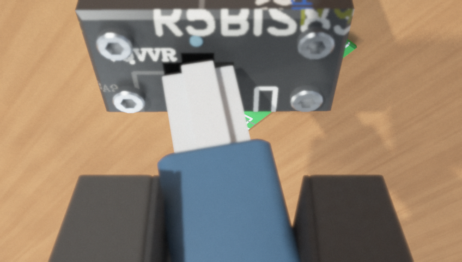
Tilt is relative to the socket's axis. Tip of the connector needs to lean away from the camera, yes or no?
Yes
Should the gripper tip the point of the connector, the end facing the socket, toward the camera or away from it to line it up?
Away from it
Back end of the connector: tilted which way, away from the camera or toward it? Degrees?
Away from the camera, 9°
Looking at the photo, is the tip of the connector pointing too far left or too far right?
It's pointing too far left.
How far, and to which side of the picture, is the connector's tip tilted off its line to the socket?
12° to the left
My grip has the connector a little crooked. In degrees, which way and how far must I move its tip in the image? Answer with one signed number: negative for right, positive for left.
-12°
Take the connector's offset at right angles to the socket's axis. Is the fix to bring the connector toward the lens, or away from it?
Away from the lens, 2.1 mm.
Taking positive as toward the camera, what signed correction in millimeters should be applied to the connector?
-2.1 mm
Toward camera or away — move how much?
2.1 mm away from the camera.
